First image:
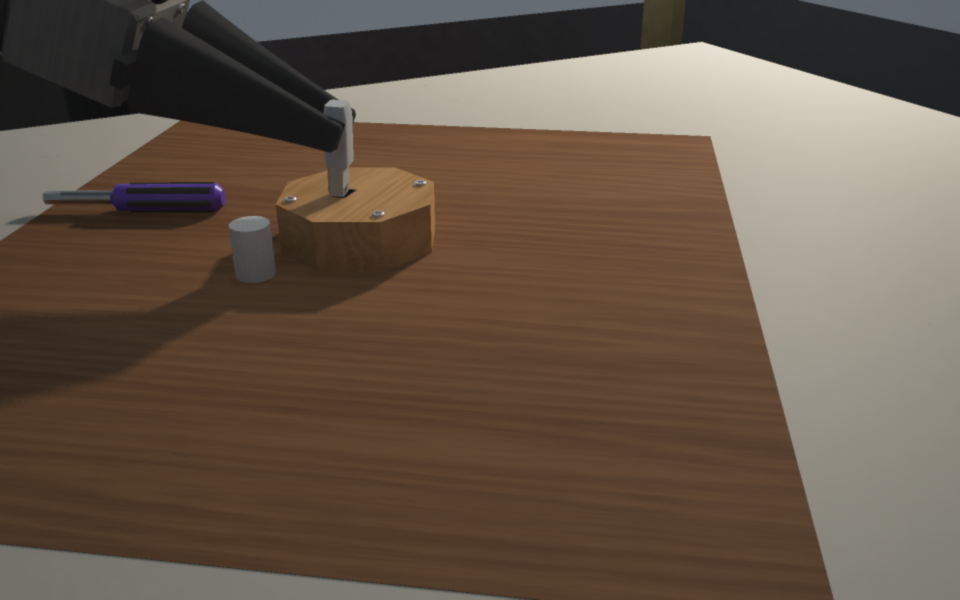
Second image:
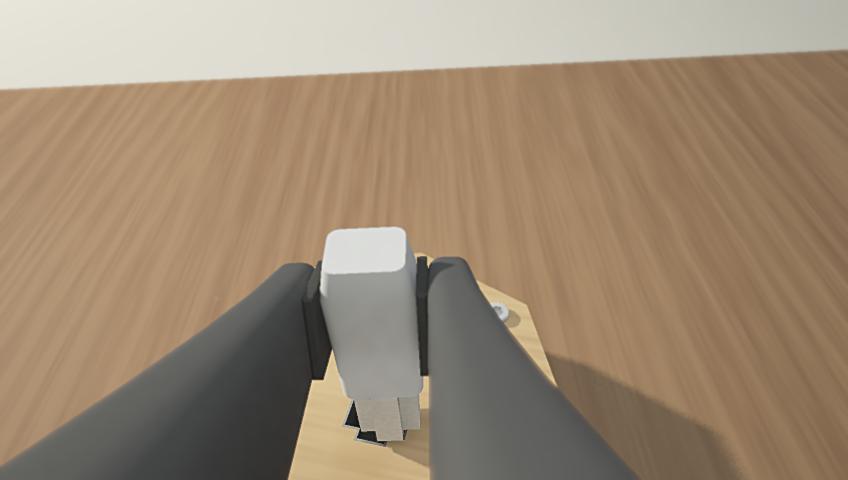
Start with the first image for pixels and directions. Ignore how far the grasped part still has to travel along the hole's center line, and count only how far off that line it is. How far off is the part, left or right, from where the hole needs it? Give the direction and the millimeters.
1.8 mm left
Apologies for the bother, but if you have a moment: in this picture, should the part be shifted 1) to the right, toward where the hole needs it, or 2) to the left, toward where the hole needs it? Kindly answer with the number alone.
1
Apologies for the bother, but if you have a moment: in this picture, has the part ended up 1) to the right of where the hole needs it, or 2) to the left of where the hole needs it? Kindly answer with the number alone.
2
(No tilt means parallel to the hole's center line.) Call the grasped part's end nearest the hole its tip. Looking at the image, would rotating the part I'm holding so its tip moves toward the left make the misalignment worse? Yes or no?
Yes
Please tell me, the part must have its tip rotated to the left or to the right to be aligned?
To the right.
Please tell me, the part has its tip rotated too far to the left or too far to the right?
Too far to the left.
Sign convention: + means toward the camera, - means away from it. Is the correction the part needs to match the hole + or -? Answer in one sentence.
The correction is -.
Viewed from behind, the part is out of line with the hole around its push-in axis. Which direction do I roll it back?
Clockwise
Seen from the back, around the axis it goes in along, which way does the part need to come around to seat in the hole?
Clockwise
